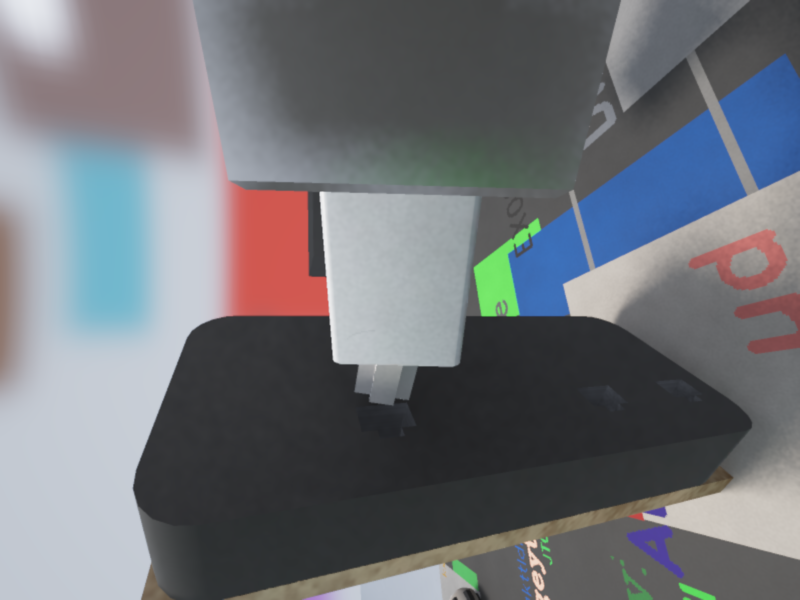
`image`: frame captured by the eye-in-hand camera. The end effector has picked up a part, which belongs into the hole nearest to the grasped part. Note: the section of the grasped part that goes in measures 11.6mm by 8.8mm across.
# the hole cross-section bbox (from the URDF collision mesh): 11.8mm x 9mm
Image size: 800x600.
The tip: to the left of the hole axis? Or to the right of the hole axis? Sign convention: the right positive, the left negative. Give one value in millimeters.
-2.0
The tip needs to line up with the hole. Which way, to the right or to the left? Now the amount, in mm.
2.0 mm right
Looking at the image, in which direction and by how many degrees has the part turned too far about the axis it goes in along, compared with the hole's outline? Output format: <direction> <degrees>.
clockwise 17
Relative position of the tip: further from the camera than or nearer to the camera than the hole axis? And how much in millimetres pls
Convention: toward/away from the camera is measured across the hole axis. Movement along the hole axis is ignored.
4.3 mm further
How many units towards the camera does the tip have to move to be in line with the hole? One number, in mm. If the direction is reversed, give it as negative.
4.3
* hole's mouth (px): (385, 416)
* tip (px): (382, 386)
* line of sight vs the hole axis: 45°
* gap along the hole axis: 4.2 mm
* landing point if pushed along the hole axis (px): (379, 400)
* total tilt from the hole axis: 2°
